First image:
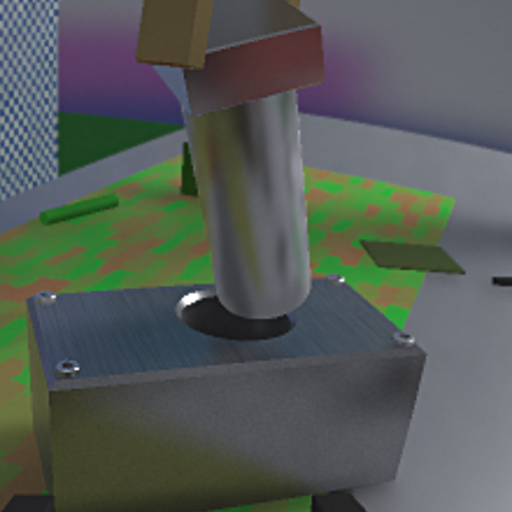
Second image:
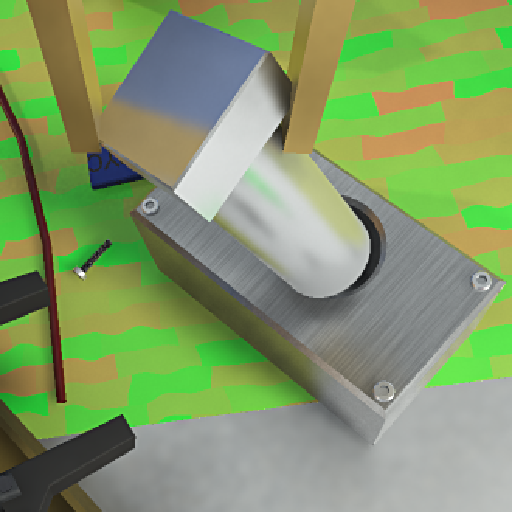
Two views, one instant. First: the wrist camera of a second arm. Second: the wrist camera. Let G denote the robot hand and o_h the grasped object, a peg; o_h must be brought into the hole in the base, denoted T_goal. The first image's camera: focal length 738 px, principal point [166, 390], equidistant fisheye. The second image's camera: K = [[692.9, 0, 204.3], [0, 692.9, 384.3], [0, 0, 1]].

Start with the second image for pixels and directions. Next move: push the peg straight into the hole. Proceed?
Not yet. Swing the peg's back end 23° right, pivoting on its tip. Shift the peg 8.1 mm away from the camera. Then slide it straight in.
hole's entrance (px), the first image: [236, 312]
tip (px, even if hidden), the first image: [264, 290]
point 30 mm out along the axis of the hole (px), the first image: [245, 214]
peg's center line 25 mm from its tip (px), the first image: [255, 220]
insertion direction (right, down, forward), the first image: [-0.05, 0.86, 0.51]
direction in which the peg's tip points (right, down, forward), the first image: [0.18, 0.63, 0.75]
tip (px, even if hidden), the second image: [328, 257]
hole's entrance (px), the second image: [327, 245]
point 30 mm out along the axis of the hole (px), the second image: [329, 195]
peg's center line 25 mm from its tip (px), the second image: [292, 220]
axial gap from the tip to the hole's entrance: 9.4 mm
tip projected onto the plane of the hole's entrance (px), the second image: [327, 270]
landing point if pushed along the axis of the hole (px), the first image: [260, 320]

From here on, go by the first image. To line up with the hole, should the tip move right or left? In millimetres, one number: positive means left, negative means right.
7.3

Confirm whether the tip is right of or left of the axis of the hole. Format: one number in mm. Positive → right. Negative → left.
7.3
